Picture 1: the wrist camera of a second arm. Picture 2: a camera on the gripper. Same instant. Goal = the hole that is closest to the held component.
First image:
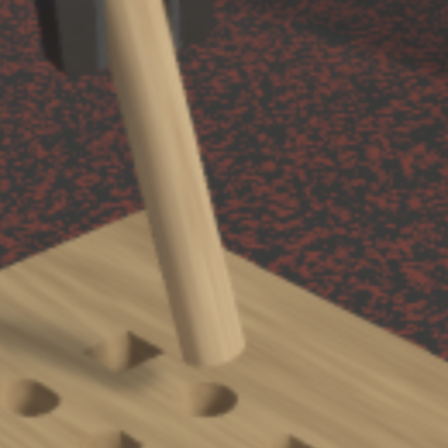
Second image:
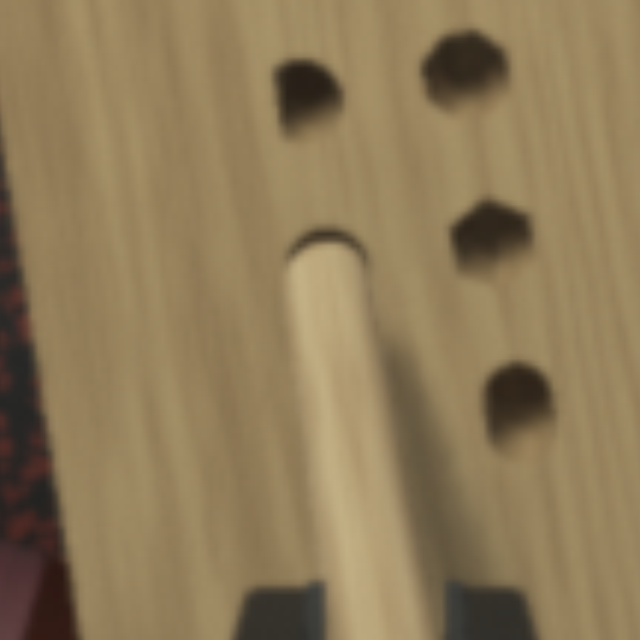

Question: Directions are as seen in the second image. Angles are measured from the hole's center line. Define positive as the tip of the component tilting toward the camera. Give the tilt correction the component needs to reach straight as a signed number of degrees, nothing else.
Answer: -8
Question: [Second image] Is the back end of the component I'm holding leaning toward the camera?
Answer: No.
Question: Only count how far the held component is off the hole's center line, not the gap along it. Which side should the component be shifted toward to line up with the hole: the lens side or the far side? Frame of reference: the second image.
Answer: the far side
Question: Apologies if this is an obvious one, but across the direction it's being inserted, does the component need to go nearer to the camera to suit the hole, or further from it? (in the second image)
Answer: further
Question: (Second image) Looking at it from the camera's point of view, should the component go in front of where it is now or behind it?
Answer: behind
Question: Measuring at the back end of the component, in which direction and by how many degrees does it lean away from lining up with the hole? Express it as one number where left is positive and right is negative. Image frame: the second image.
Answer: -8°
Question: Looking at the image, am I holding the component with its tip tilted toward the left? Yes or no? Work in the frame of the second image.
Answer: Yes
